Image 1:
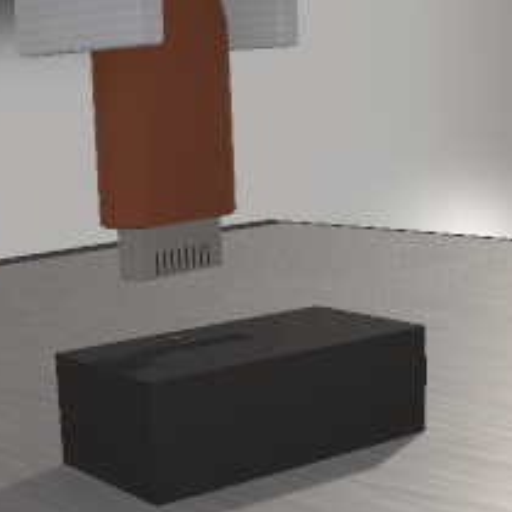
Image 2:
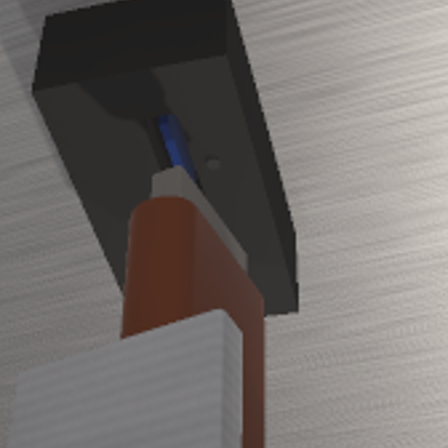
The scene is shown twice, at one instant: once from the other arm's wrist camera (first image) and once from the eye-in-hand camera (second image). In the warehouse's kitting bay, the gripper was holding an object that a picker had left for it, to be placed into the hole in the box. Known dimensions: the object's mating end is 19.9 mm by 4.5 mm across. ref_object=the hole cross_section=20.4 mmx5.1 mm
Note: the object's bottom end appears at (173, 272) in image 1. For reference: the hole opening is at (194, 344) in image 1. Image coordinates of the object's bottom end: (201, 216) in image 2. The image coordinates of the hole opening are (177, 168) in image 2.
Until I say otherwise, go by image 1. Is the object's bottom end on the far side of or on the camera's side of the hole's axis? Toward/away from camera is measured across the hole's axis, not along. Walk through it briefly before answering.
Image 1: leading end at (173, 272), hole at (194, 344)
Image 2: leading end at (201, 216), hole at (177, 168)
Let g be the gap along the axis, d the offset away from image 1's camera, and s the offset to the right in image 1
s ≈ -2.8 mm
In image 1 it looks 11.6 mm out along the axis: 0.98 g + 0.21 d = 11.6
In image 2 it looks 3.5 mm across the axis (right is positive): 0.95 d - 0.3 s = 3.5
Solving: g = 11.2 mm, d = 2.8 mm
=> Far side
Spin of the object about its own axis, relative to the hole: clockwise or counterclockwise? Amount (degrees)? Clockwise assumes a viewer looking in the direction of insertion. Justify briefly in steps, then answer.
Across its leading end, its midline runs from (162, 271) to (183, 273)
Matched to the hole, that would run from (165, 270) to (181, 273)
So it's rolled about 14° counterclockwise
=> 14° counterclockwise
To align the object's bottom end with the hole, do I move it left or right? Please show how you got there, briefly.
Leading end at (173, 272), hole at (194, 344)
Gap along the axis ≈ 11.3 mm
Pushed straight in, it lands at (176, 342)
Its miss has a component of 17.7 px left
Scale that way ≈ 6.33 px/mm
Offset = 17.7 / 6.33 = 2.8 mm
=> Right
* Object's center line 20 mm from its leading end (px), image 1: (166, 145)
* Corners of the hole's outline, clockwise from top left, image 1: (130, 352), (236, 333), (255, 337), (148, 358)
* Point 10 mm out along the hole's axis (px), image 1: (191, 281)
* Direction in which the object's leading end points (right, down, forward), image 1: [0.05, 0.97, 0.22]
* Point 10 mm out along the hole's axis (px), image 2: (175, 217)
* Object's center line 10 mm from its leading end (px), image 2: (199, 270)
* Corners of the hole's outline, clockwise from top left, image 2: (141, 119), (176, 113), (211, 214), (178, 219)
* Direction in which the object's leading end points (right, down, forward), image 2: [0.07, -0.82, 0.57]
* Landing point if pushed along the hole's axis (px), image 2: (202, 160)
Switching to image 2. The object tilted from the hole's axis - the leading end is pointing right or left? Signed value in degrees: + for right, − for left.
0
